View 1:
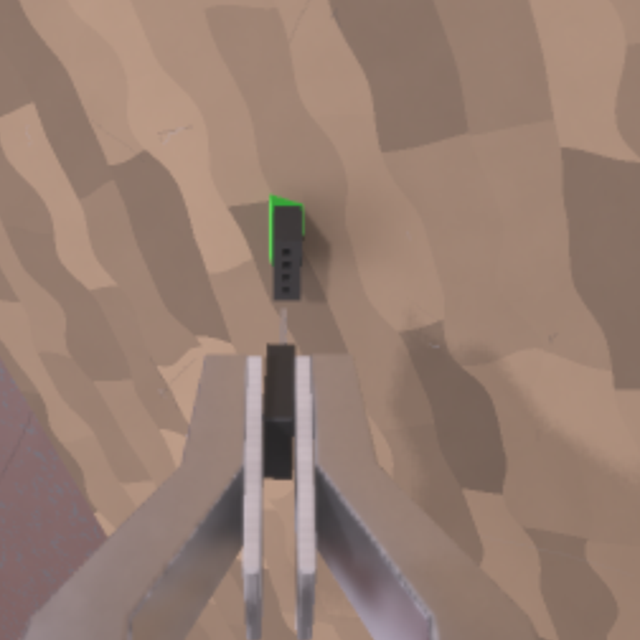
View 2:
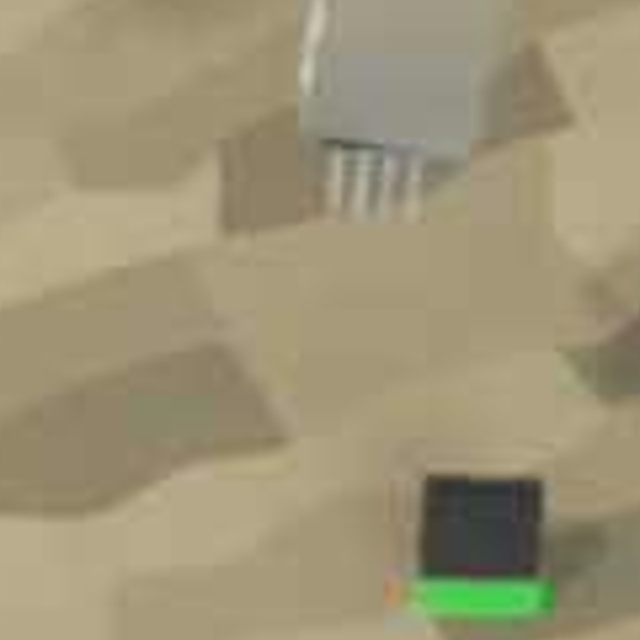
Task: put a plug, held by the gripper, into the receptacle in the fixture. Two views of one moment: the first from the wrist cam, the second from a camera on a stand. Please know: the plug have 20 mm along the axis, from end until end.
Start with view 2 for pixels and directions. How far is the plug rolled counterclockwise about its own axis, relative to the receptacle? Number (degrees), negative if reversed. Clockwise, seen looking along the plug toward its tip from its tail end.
0
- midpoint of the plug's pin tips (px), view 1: (283, 332)
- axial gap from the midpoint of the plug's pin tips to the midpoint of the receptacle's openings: 30 mm
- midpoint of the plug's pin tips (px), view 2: (371, 213)
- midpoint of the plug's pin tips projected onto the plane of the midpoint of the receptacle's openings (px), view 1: (285, 203)
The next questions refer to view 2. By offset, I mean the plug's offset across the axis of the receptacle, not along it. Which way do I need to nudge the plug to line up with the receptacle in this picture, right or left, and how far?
Right, 13 mm
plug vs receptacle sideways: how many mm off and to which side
13 mm, left
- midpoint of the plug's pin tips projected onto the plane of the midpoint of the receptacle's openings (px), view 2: (356, 484)
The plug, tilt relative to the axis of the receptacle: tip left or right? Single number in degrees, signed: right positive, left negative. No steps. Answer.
-3
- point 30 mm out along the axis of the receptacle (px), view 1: (286, 402)
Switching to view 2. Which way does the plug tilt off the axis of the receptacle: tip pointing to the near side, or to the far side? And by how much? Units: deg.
far side, 2°
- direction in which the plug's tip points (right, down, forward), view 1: [0.04, -0.71, 0.70]
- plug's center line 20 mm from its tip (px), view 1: (277, 450)
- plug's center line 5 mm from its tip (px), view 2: (376, 167)
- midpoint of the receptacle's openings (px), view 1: (287, 271)
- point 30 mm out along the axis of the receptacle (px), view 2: (503, 217)
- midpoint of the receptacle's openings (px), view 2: (483, 487)
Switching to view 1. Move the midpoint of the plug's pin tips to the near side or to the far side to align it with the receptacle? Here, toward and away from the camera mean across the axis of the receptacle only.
far side
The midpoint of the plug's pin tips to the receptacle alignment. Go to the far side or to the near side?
far side
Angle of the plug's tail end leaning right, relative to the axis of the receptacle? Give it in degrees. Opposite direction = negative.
-2
